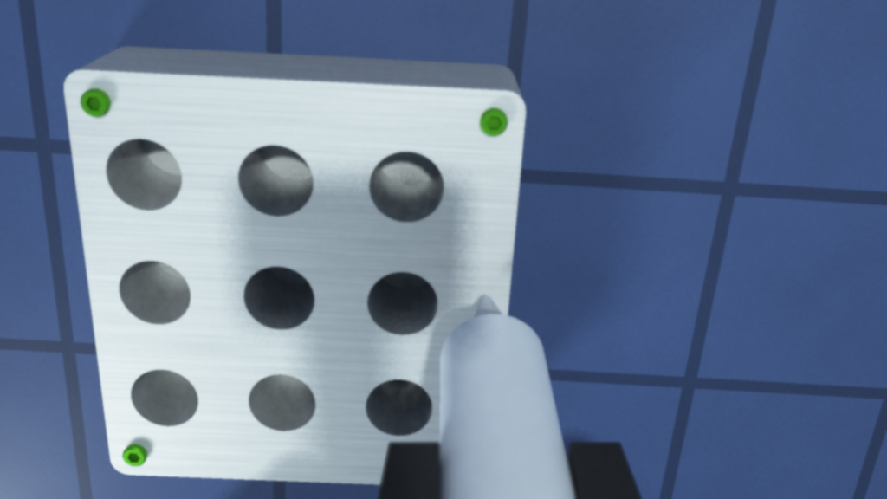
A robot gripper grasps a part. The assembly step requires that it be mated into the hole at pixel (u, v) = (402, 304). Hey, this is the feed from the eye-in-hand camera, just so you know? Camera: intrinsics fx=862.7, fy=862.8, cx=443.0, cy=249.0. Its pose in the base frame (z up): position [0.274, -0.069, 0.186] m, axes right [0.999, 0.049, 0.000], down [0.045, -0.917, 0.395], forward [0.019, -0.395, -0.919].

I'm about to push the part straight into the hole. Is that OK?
No. Move the part 15.9 mm left and 2.3 mm away from the camera. Then push it straight in.
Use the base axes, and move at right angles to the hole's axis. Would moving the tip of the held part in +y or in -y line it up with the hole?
-y
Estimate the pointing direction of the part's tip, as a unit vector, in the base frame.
[0.00, 0.00, -1.00]
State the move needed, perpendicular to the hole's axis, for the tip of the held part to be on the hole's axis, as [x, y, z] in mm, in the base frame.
[-15.8, -3.1, 0.0]
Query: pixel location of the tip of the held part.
(486, 300)
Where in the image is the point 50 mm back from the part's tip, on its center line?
(503, 467)
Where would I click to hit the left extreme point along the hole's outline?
(367, 304)
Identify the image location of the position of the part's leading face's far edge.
(486, 305)
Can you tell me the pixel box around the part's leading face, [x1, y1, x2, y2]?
[480, 295, 492, 305]
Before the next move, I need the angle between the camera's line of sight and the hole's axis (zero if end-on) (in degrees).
27°
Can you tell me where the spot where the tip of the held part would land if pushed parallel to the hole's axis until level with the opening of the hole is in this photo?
(485, 293)
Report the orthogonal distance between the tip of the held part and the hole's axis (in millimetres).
16.1 mm
